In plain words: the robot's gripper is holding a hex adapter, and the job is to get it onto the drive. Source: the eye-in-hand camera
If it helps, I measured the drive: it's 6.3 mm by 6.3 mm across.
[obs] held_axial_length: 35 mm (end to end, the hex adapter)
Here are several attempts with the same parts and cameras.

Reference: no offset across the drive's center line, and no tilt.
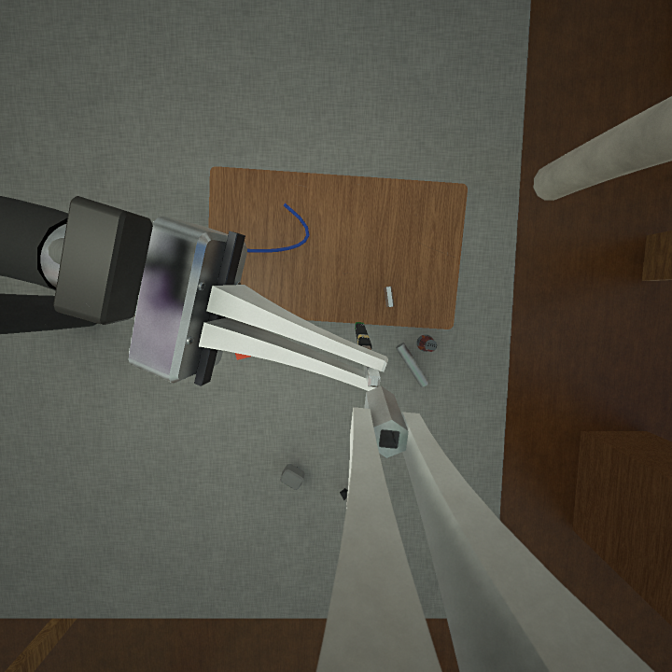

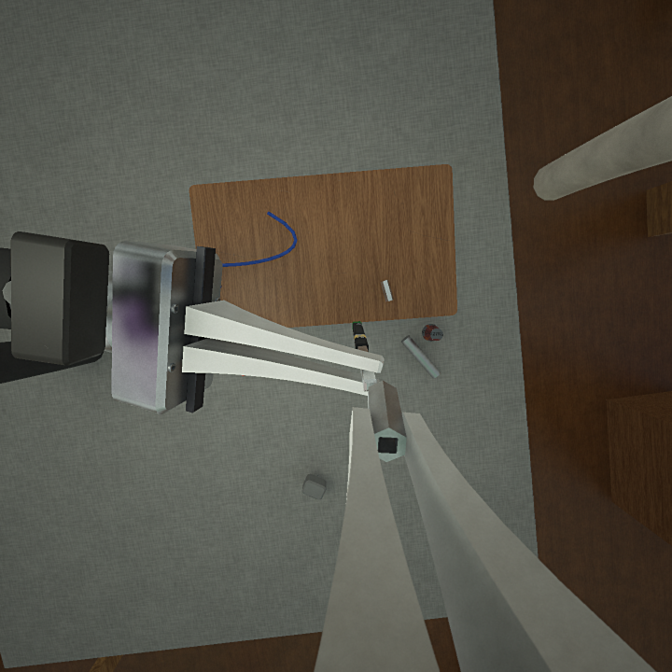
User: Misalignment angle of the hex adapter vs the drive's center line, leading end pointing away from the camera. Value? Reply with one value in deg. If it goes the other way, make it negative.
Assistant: -8
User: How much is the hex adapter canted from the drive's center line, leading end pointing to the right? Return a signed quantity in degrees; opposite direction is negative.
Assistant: +5
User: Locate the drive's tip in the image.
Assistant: (370, 386)
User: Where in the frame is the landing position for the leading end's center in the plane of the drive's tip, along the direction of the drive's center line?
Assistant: (379, 386)

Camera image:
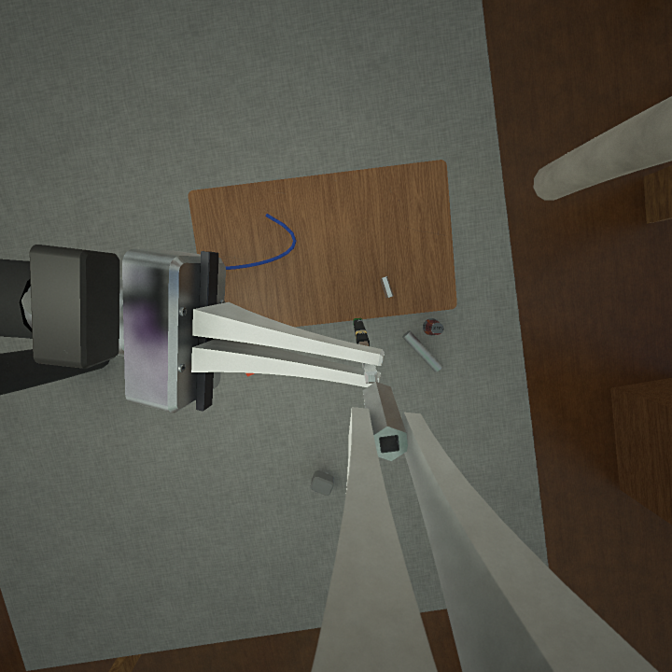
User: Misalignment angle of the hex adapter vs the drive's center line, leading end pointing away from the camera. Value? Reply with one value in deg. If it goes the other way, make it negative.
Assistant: -7
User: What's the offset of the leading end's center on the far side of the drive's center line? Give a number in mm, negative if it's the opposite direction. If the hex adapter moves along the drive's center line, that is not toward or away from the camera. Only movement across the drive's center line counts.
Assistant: +1.7
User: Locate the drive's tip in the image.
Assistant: (371, 378)
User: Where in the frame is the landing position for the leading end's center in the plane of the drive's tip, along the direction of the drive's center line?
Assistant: (373, 381)

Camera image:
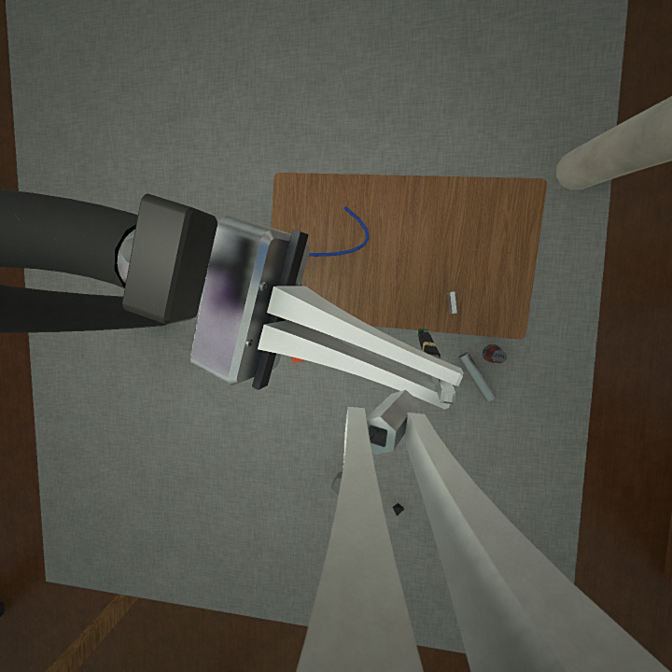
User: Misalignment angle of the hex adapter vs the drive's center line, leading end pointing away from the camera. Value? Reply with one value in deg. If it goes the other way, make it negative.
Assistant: +5
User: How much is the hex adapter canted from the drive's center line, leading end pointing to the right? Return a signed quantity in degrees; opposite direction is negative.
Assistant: +15
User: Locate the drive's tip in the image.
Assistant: (448, 398)
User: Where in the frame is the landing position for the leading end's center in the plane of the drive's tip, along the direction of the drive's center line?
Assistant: (403, 398)

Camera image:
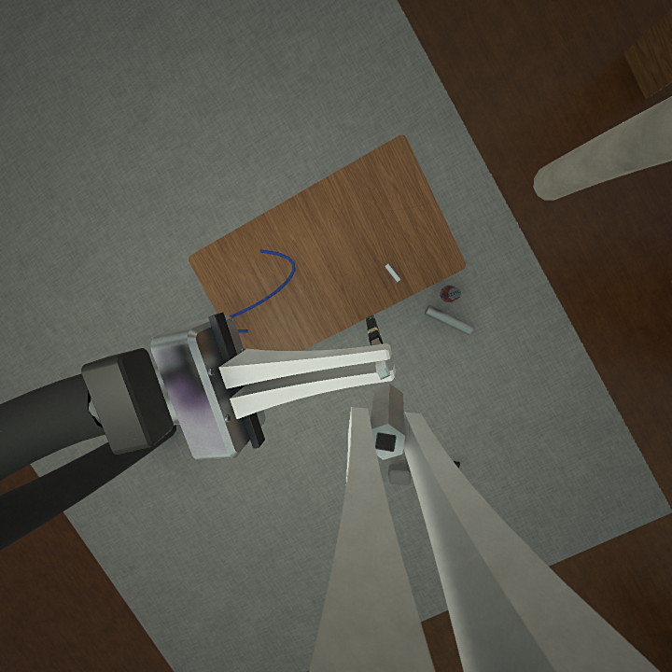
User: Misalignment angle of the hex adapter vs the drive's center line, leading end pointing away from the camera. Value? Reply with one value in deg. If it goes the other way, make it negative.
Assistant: -2
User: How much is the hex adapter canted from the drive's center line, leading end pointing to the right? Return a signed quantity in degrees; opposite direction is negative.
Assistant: +7
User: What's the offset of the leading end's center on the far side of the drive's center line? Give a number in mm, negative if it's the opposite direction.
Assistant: -1.1
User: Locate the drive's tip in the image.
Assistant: (383, 373)
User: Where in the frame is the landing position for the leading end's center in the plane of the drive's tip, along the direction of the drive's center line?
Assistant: (381, 372)

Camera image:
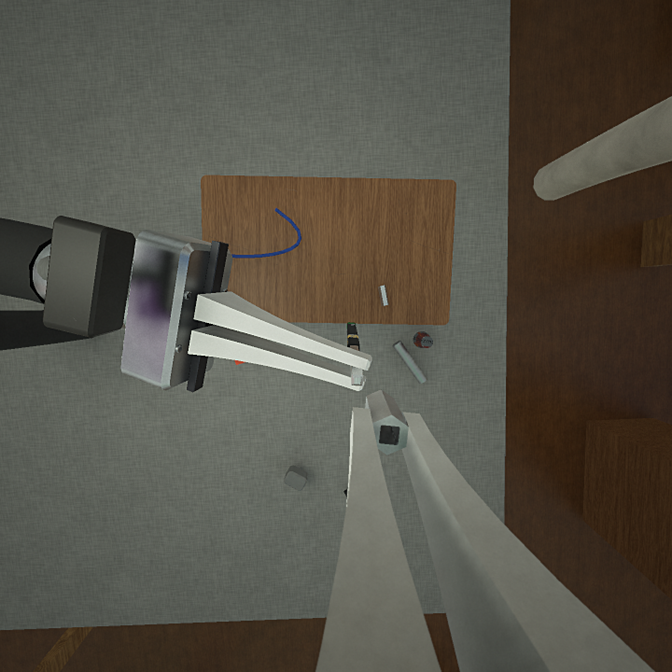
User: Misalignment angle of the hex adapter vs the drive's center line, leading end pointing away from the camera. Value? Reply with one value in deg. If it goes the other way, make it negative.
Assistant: +6
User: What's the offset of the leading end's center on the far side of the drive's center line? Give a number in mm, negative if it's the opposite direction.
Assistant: +2.7
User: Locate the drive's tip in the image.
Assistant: (357, 381)
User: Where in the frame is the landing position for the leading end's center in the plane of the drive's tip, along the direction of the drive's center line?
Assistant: (373, 383)

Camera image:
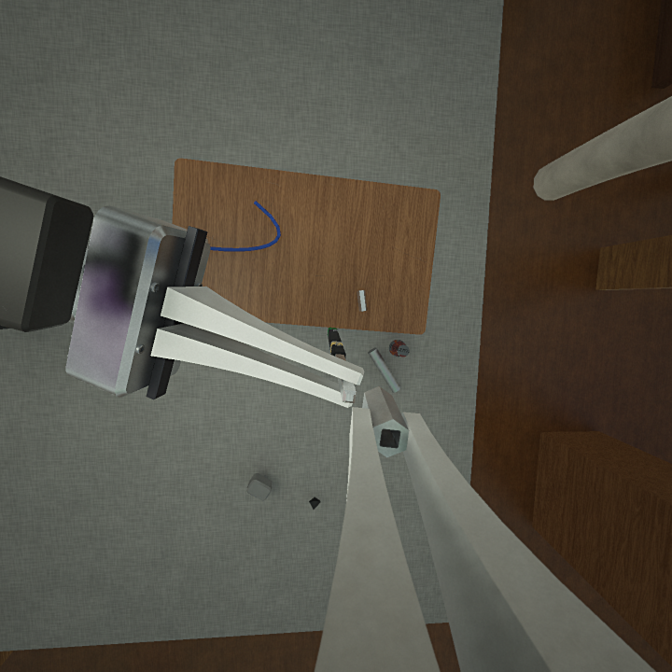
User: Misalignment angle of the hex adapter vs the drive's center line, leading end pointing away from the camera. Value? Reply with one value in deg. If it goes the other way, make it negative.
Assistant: +1
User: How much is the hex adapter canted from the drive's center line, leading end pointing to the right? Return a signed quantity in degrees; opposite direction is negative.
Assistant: +2
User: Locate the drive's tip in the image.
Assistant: (349, 397)
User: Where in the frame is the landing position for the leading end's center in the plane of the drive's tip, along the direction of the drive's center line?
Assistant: (373, 393)

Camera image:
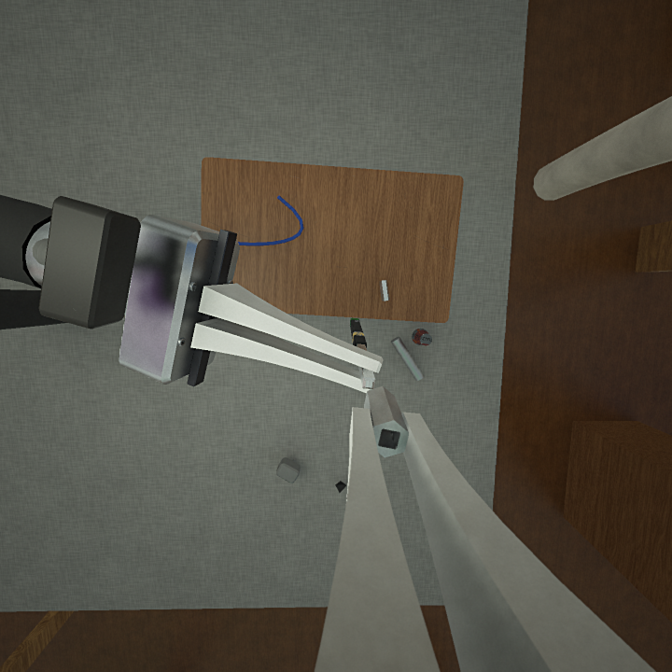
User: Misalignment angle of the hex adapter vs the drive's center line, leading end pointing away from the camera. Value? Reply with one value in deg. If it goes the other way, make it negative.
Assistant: +2
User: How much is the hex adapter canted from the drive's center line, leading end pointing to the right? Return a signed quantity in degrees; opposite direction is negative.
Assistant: 0
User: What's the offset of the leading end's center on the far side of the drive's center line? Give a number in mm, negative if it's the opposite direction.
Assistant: -0.5
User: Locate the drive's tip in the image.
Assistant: (369, 384)
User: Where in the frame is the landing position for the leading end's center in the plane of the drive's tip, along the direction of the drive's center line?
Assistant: (373, 382)
